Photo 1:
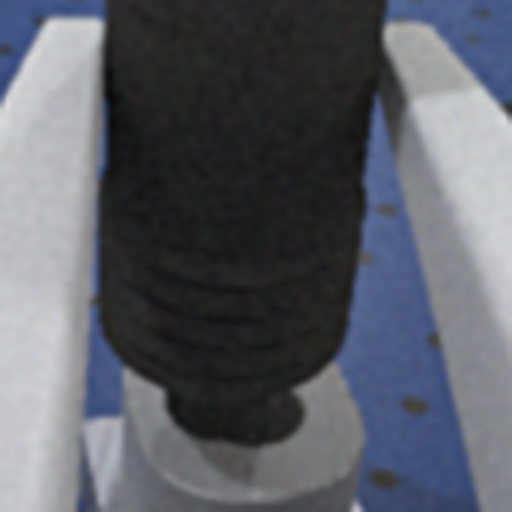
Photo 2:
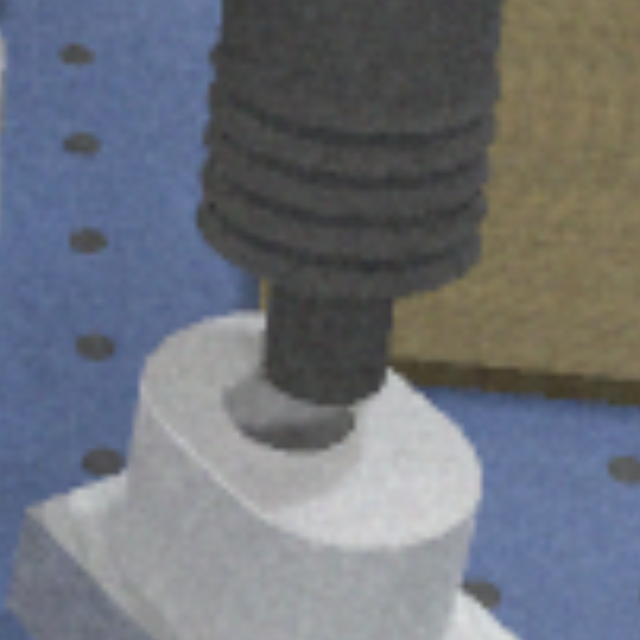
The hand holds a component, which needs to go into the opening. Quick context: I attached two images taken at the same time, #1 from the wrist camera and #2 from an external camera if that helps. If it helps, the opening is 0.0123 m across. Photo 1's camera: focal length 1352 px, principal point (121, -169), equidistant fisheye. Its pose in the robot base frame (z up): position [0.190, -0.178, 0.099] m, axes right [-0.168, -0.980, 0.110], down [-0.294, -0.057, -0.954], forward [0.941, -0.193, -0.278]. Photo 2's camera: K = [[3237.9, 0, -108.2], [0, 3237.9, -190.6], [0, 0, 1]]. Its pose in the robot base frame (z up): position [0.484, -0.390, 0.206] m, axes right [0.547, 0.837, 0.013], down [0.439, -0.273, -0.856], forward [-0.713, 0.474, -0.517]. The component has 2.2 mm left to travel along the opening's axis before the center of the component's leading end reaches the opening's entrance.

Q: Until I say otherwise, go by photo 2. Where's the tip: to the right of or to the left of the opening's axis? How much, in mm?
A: right, 2.6 mm
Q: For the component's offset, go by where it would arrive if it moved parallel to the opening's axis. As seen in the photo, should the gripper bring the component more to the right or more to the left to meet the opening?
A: It should bring it more to the left.
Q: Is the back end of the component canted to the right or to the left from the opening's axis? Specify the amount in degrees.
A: left, 4 degrees
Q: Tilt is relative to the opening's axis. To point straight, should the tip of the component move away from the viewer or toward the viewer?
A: away
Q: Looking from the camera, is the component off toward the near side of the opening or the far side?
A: Far side
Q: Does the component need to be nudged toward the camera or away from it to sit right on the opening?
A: Toward it
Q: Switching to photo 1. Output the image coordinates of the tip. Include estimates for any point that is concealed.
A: (216, 404)
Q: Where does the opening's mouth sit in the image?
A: (251, 410)
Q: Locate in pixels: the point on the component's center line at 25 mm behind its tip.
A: (228, 249)
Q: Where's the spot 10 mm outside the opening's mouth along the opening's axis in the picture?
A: (256, 345)
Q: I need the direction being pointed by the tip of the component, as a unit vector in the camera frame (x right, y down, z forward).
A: [-0.01, 0.91, 0.42]
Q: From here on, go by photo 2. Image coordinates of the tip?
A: (323, 374)
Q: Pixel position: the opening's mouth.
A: (288, 409)
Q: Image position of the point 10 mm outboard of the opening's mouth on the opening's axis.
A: (304, 326)
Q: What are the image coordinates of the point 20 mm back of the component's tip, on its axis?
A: (342, 191)
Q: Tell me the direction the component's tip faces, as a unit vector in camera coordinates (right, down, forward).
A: [-0.05, 0.93, 0.35]
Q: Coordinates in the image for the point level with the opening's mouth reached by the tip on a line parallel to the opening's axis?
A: (319, 392)
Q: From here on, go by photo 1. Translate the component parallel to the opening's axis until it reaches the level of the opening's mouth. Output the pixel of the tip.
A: (215, 418)
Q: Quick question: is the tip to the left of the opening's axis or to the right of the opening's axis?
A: left
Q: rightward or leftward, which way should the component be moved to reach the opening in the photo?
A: rightward
